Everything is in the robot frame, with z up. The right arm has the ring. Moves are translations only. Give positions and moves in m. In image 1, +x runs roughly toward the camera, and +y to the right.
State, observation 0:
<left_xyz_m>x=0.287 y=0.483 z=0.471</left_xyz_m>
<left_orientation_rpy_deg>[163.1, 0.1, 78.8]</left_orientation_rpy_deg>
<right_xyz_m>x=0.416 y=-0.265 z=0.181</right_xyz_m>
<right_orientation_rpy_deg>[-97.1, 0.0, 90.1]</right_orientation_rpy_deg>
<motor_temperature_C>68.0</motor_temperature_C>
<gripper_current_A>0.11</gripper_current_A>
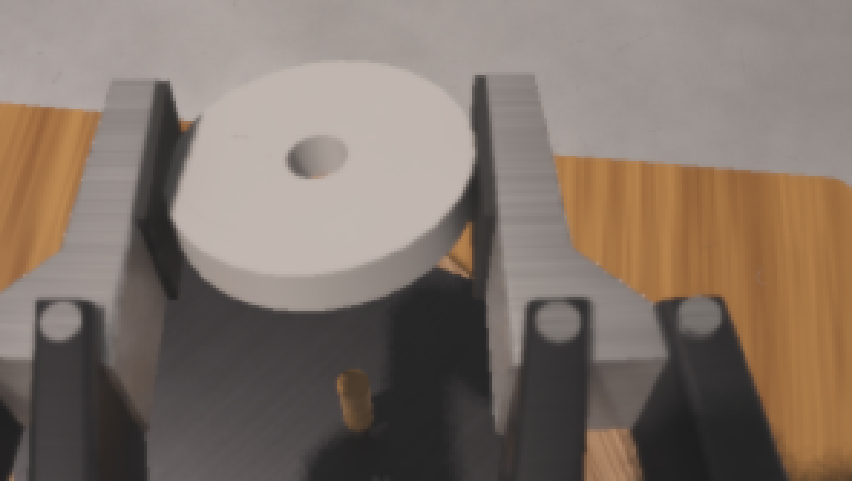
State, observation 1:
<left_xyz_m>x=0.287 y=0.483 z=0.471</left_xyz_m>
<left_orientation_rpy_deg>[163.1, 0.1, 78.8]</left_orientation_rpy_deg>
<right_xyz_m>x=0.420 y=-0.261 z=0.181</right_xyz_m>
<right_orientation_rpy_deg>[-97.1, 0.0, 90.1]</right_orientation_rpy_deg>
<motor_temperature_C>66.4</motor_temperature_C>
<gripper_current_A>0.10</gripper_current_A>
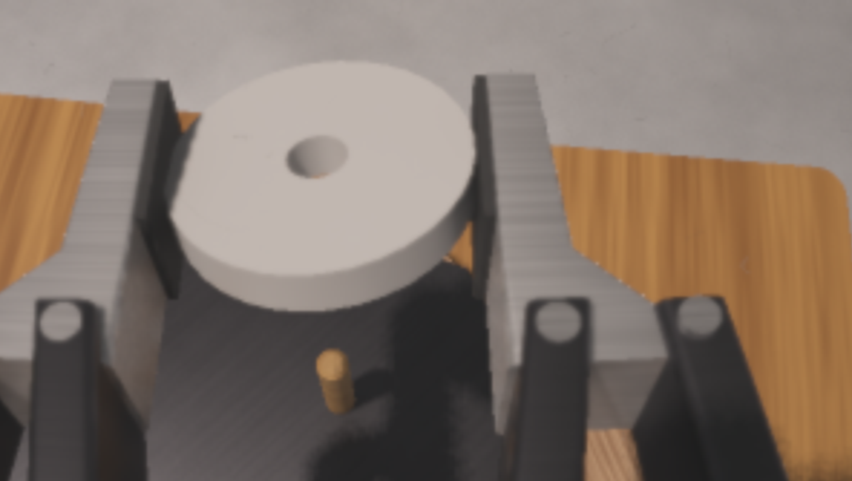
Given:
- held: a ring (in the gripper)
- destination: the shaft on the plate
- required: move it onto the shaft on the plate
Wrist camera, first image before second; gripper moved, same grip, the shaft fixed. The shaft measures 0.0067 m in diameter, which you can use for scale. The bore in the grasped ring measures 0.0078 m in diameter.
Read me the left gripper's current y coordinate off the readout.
0.483
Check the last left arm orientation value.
[163.1, 0.1, 78.8]
